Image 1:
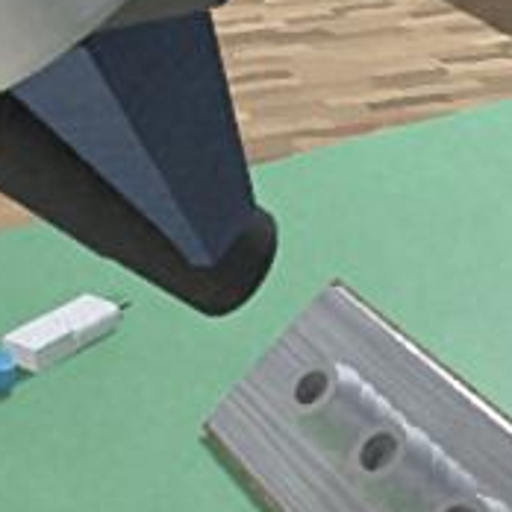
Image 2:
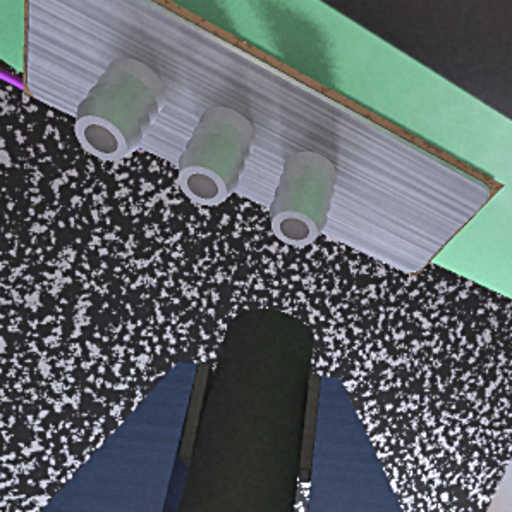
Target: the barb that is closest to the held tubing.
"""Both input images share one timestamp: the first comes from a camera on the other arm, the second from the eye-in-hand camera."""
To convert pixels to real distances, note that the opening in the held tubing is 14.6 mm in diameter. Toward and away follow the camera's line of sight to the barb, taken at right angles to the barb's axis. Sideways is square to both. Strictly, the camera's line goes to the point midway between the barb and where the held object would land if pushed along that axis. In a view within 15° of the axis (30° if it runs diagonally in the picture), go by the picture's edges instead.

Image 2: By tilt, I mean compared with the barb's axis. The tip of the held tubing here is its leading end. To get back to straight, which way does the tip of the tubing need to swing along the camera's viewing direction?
Toward the camera
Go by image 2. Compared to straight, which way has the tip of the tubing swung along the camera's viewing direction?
Away from the camera
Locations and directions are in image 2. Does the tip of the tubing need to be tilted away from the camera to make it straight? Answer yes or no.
no
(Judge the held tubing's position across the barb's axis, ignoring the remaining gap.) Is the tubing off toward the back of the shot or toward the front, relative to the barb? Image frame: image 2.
Toward the back
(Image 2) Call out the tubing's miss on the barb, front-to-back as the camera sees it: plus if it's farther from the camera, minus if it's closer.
+7 mm
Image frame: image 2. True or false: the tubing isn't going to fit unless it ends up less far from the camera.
True
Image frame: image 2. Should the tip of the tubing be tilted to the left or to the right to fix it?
The tip should be tilted to the right.
